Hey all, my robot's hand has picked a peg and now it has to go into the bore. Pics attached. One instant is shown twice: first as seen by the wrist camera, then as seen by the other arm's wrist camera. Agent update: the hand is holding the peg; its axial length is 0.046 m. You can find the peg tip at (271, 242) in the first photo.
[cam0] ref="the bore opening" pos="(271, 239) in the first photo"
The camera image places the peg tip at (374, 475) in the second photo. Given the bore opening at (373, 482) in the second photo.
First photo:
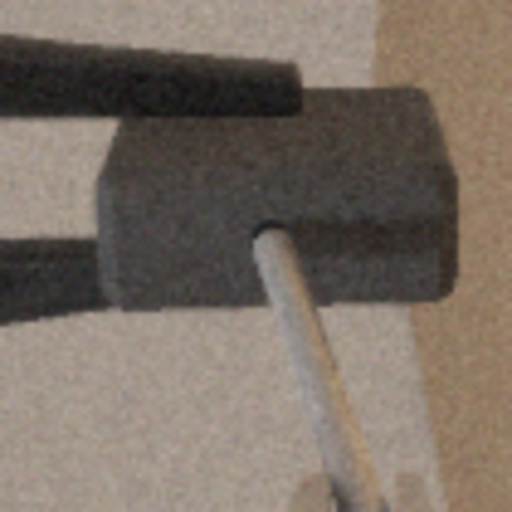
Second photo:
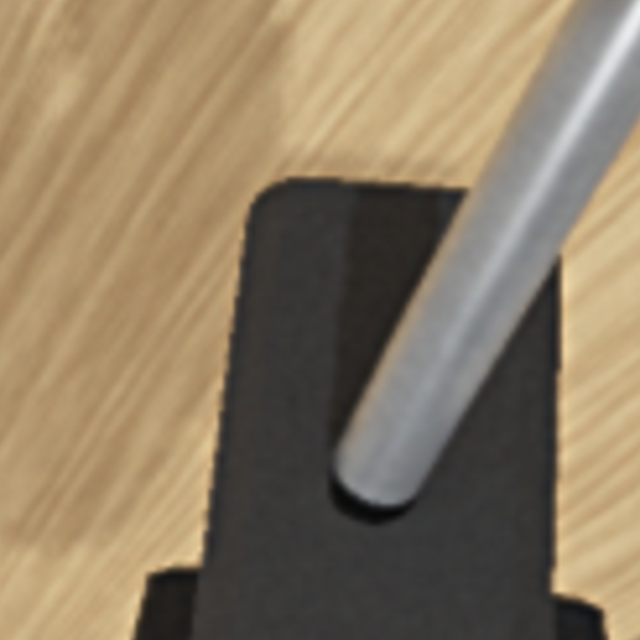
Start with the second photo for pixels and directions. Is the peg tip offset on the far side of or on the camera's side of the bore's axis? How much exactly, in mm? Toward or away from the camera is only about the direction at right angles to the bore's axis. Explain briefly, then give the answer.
The second photo: leading end at (374, 475), bore at (373, 482)
The first photo: leading end at (271, 242), bore at (271, 239)
Let g be the gap along the axis, d the offset away from the second photo's camera, and s the offset to the right in the second photo
s ≈ 0.0 mm
In the second photo it looks 0.4 mm out along the axis: 0.48 g + 0.88 d = 0.4
In the first photo it looks 0.0 mm across the axis (right is positive): 1.0 d + 0.07 s = 0.0
Solving: g = 0.8 mm, d = 0.0 mm
So: 0.0 mm
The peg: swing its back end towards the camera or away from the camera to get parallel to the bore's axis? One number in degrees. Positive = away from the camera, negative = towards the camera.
-13
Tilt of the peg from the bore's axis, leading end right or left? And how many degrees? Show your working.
Leading end at (374, 475)
20 mm back along its center line: (533, 188)
If it were straight, that would be at (389, 237)
The difference has a component of 144.6 px right
At about 24.81 px/mm, that's 144.6 / 24.81 = 5.8 mm
Its back end leans asin(5.8 / 20) = 17° that way, so its leading end points left
So: left, 17°
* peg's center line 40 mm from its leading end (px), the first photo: (361, 506)
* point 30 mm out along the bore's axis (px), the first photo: (267, 358)
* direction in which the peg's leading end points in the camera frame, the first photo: [-0.28, -0.56, 0.78]
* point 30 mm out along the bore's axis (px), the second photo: (399, 80)
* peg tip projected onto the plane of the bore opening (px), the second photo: (373, 482)
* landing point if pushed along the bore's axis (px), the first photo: (271, 239)
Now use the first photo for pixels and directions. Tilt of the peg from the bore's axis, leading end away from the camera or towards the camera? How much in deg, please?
towards, 16°
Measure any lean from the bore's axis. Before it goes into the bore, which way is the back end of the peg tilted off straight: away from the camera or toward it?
The back end is tilted 16° away from the camera.
